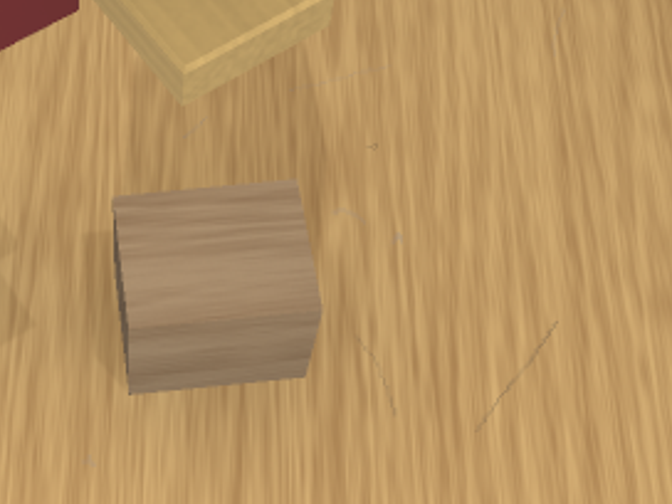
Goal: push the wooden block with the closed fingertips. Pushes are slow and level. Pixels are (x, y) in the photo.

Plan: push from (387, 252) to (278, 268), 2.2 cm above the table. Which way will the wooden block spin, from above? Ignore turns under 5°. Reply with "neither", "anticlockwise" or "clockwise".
neither
